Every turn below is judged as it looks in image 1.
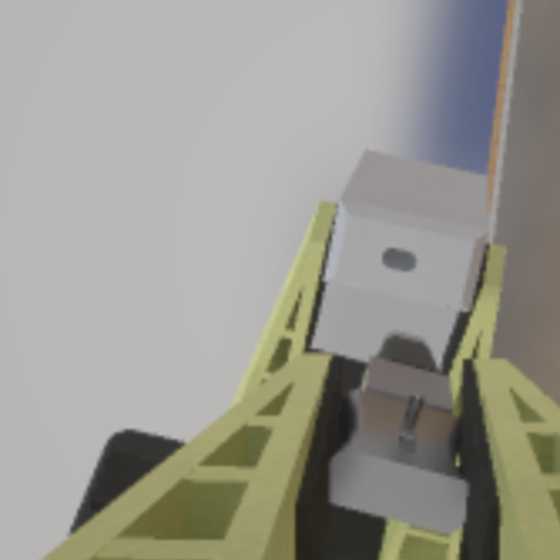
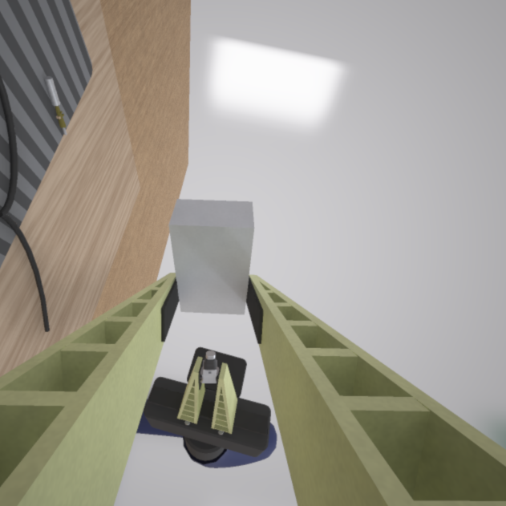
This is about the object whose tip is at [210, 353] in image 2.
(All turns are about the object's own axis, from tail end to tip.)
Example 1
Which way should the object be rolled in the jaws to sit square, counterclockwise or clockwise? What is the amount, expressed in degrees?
Counterclockwise, 14.2°
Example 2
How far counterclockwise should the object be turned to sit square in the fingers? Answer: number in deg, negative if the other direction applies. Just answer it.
14.2
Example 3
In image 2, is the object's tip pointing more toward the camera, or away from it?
Toward
